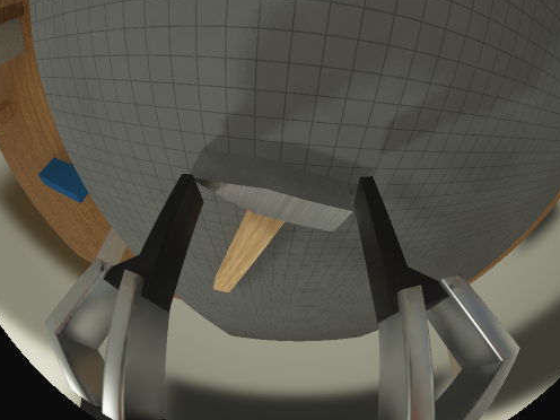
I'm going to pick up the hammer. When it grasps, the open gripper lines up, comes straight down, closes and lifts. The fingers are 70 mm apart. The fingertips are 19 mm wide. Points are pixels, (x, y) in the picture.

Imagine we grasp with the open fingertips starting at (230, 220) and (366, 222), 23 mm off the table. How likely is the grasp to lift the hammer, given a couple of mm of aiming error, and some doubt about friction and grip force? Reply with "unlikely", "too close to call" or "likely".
unlikely
